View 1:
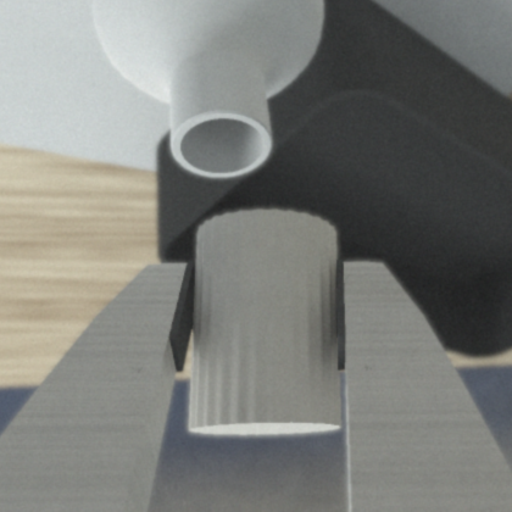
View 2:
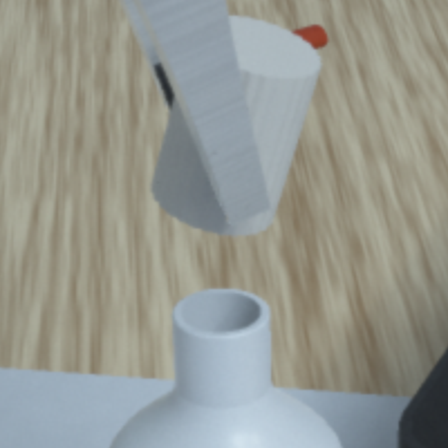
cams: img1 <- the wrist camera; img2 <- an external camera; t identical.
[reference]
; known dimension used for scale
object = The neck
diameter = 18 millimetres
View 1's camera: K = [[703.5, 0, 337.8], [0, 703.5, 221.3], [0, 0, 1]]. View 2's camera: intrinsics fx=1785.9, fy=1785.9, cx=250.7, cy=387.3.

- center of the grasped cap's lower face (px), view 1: [267, 234]
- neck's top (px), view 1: [222, 147]
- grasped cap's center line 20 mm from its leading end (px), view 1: [266, 355]
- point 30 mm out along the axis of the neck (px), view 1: [234, 292]
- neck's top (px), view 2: [221, 311]
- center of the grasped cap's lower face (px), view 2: [212, 201]
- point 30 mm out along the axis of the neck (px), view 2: [217, 162]
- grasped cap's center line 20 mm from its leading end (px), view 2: [240, 103]
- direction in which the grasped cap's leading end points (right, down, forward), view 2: [-0.26, 0.79, 0.55]
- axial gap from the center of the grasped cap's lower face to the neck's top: 19.4 mm
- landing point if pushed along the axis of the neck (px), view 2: [215, 295]
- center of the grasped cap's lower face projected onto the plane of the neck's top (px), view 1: [256, 146]
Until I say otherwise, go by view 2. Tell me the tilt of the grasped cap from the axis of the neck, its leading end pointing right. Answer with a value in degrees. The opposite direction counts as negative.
-16
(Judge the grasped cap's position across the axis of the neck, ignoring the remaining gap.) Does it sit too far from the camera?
Yes.
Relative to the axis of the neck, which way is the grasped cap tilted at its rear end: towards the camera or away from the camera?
towards
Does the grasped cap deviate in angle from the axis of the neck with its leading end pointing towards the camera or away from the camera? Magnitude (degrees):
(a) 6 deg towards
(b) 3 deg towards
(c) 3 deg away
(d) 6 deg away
c
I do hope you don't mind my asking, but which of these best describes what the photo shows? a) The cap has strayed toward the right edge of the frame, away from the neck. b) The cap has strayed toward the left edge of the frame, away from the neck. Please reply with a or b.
b
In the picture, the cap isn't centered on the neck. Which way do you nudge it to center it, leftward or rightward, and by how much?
Rightward, 1.0 mm
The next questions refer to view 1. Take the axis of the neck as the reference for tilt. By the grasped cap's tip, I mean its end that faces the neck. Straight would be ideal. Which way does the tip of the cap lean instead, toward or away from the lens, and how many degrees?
Toward the lens, 15°
